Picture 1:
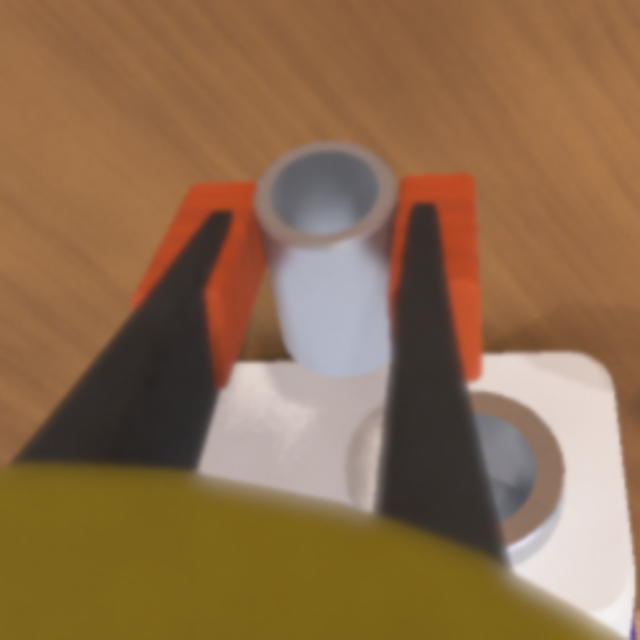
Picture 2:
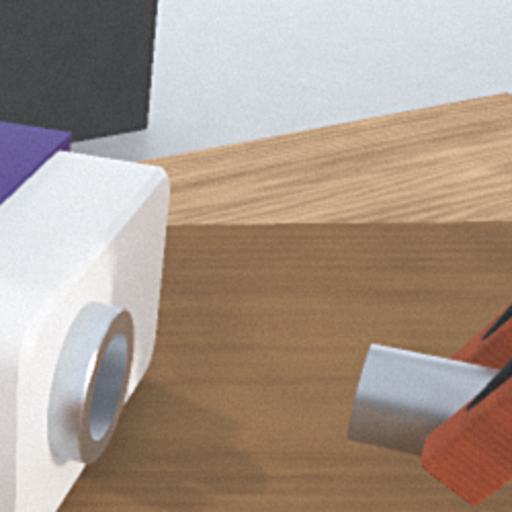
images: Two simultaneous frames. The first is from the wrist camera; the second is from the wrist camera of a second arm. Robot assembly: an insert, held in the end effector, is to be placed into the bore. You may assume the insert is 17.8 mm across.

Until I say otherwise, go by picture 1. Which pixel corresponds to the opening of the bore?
[472, 468]
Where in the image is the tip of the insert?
[345, 321]
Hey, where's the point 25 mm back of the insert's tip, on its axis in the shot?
[327, 206]
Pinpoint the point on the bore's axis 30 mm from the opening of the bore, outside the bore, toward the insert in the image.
[466, 364]
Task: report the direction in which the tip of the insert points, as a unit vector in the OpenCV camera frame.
[0.06, 0.70, 0.71]
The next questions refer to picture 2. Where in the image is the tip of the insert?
[359, 391]
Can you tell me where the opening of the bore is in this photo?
[108, 387]
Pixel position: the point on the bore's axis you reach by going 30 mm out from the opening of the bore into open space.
[270, 425]
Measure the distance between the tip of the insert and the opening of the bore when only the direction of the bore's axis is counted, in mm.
42.3 mm
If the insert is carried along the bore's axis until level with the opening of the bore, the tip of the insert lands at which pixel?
[137, 343]
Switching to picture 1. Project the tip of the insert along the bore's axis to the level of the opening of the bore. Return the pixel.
[370, 474]
